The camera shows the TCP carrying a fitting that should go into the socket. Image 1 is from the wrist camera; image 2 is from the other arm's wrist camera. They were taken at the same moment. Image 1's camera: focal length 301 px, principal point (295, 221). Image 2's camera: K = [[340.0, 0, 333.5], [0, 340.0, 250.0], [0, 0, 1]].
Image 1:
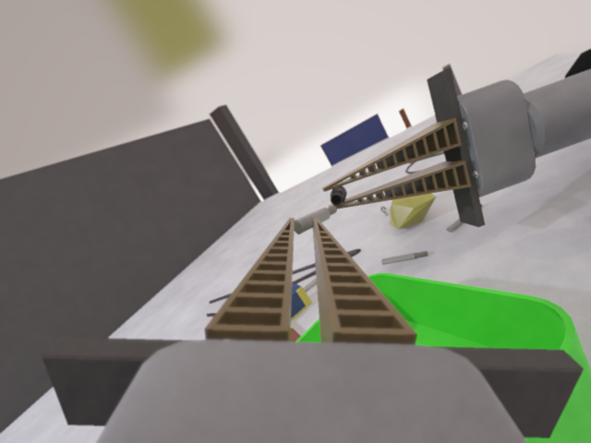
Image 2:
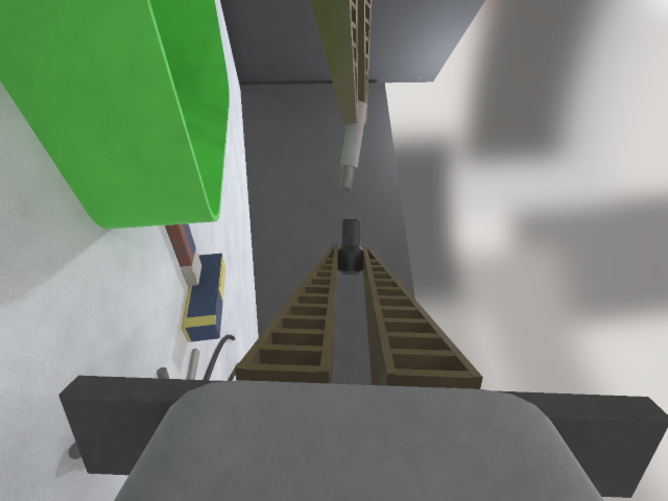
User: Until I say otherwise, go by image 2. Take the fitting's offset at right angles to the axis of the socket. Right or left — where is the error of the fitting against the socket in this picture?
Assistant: Left
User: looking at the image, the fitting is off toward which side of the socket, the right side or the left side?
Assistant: the left side
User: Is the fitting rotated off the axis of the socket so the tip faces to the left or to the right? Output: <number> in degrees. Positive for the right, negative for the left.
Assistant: -7
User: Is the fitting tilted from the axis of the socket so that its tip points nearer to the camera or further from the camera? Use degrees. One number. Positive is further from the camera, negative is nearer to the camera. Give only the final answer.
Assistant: -17
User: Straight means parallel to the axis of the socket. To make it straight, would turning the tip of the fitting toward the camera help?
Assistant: No
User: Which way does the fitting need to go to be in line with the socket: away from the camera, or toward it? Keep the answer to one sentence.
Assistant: It needs to go toward the camera.
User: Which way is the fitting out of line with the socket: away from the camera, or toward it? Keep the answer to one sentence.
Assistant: It is out of line away from the camera.
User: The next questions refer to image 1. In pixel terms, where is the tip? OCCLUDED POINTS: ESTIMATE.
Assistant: (333, 209)
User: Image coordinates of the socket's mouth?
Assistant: (336, 199)
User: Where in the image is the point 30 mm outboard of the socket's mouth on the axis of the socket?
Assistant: (331, 211)
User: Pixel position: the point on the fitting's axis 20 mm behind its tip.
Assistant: (318, 216)
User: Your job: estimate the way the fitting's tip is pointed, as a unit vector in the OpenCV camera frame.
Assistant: [0.52, -0.23, 0.82]
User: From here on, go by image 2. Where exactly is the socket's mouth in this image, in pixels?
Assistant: (351, 219)
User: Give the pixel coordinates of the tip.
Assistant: (345, 189)
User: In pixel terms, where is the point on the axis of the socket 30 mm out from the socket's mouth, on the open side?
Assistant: (353, 149)
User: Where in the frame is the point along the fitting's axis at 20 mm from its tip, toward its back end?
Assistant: (351, 148)
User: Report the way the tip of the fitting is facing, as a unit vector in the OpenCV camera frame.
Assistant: [-0.15, 0.96, -0.23]
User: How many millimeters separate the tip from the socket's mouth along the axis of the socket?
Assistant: 13 mm
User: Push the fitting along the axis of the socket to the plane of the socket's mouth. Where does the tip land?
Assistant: (344, 219)
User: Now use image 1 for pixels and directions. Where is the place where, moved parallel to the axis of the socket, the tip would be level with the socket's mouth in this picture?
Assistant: (335, 204)
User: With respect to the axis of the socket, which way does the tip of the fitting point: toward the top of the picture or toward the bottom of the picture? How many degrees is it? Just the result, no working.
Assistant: 1° down
